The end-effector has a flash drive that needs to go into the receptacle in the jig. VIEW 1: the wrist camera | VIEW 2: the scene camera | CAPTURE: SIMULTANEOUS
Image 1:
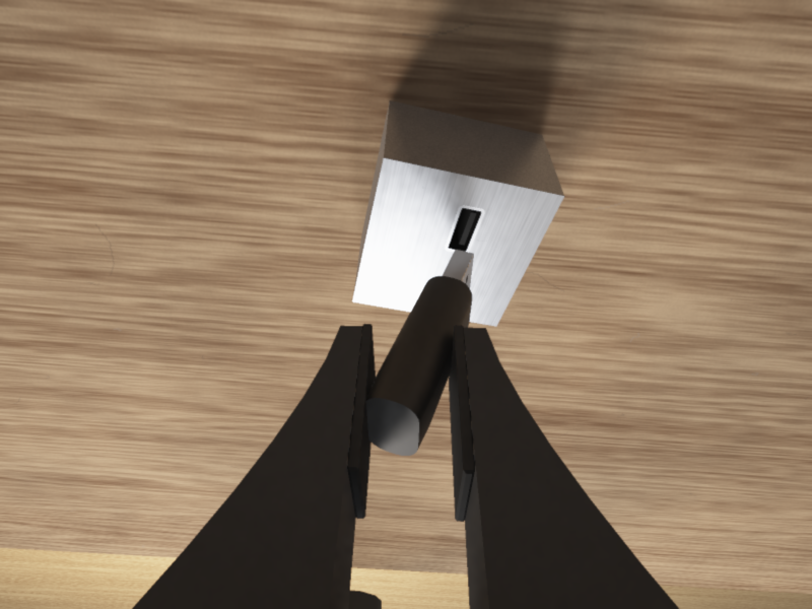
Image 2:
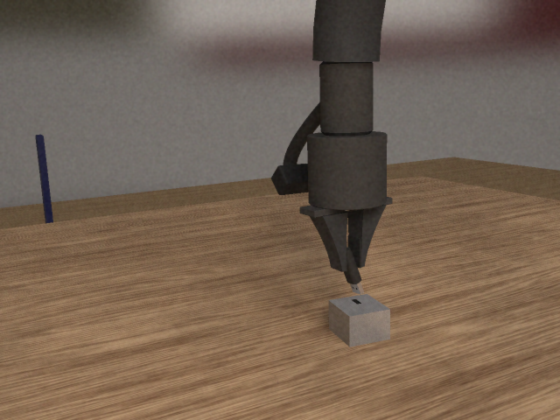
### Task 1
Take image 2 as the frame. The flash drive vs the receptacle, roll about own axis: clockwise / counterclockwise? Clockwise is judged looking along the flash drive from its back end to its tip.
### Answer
Counterclockwise

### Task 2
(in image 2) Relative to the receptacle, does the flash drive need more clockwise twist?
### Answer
Yes.

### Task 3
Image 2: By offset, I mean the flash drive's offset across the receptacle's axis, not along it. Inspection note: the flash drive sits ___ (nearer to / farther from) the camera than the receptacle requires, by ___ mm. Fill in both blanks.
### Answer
Nearer to, 3.5 mm

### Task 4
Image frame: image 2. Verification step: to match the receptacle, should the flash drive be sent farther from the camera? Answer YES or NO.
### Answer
YES

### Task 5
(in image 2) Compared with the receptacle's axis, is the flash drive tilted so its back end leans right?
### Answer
No

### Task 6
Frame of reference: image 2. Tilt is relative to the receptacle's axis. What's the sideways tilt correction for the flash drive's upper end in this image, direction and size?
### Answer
Right, 17°

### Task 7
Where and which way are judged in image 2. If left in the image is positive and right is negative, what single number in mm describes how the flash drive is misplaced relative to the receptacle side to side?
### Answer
-2.0 mm

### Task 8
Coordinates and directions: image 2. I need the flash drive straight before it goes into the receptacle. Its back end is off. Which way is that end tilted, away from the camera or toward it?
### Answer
Toward the camera.

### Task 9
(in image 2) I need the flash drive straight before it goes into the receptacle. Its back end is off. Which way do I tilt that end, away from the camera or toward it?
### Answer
Away from the camera.
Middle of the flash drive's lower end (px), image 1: x=462, y=272
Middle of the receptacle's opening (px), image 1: x=464, y=230
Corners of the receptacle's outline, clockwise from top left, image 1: x=461, y=207, x=482, y=211, x=466, y=252, x=447, y=248
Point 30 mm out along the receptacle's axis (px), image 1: x=473, y=322
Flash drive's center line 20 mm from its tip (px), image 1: x=436, y=327
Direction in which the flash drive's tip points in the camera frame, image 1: [0.34, -0.60, 0.72]
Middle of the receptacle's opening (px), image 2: x=356, y=301
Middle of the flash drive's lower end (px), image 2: x=358, y=292
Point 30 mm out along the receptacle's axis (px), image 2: x=356, y=271
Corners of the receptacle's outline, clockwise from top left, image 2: x=351, y=299, x=355, y=299, x=361, y=303, x=357, y=304
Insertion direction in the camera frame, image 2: [0.03, 0.98, 0.21]
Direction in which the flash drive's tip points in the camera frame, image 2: [0.34, 0.89, 0.29]
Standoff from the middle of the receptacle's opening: 10.6 mm
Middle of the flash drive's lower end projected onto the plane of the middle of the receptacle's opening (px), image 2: x=358, y=302
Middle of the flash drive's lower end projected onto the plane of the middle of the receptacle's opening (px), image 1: x=459, y=243

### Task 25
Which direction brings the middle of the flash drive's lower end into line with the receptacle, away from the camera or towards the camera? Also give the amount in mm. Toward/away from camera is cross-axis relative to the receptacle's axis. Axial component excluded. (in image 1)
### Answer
3.8 mm towards
